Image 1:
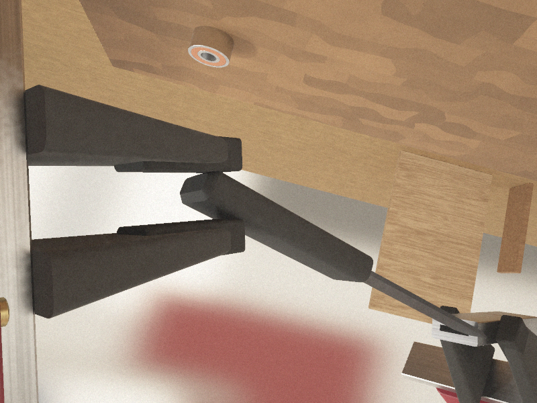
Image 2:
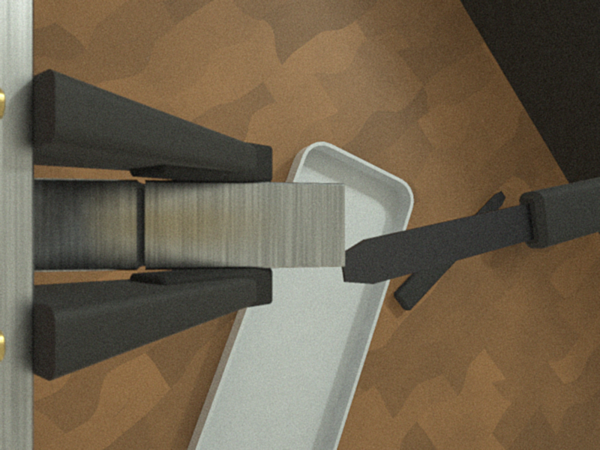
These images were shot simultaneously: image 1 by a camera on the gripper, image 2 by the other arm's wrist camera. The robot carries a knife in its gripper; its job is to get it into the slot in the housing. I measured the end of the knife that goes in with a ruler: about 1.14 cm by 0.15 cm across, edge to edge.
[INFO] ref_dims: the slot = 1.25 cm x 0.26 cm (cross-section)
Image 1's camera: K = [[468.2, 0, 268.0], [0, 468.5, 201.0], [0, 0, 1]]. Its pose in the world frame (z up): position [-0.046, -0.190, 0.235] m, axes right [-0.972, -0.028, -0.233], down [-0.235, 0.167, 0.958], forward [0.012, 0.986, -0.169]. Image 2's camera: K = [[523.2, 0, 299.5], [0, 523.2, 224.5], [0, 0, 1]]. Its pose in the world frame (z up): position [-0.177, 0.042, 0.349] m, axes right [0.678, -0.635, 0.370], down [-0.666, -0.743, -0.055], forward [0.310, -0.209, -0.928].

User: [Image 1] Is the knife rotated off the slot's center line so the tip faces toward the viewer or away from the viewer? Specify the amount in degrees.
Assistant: 4° toward
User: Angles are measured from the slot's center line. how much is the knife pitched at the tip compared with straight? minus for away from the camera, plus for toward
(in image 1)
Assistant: +4°
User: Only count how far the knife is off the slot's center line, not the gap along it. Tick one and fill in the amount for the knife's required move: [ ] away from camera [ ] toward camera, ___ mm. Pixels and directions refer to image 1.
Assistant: Away from camera, 10 mm
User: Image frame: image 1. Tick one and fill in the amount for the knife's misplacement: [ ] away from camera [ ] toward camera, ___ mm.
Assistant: Toward camera, 10 mm
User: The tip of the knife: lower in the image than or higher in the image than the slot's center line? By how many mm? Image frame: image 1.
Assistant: 3 mm lower
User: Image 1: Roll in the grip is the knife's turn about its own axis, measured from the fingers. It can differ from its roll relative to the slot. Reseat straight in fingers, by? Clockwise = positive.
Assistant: +4°
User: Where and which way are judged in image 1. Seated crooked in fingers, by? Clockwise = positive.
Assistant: -4°
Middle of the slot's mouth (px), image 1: [454, 330]
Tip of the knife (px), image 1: [478, 336]
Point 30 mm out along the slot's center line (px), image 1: [417, 334]
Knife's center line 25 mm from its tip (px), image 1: [441, 316]
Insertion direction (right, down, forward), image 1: [0.73, 0.14, 0.67]
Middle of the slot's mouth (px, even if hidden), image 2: [338, 224]
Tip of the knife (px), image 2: [342, 268]
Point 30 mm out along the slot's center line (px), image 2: [451, 224]
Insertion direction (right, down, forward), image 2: [-0.97, 0.00, -0.22]
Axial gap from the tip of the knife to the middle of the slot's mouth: 1 mm
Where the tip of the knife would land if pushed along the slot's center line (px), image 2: [339, 268]
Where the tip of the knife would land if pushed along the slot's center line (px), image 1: [479, 336]
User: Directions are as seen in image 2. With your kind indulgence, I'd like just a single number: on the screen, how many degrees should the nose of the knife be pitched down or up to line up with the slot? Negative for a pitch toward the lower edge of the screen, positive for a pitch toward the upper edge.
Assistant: +10°
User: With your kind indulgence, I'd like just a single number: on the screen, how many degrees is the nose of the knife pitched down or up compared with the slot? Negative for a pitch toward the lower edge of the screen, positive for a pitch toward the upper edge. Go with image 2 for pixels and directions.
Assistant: -10°
